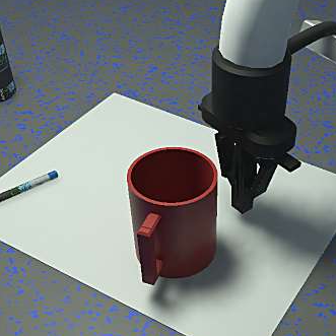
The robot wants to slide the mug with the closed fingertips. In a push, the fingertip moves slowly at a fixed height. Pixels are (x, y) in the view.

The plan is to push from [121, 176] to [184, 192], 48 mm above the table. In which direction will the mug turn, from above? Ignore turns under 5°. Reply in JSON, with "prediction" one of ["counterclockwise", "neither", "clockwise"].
{"prediction": "clockwise"}
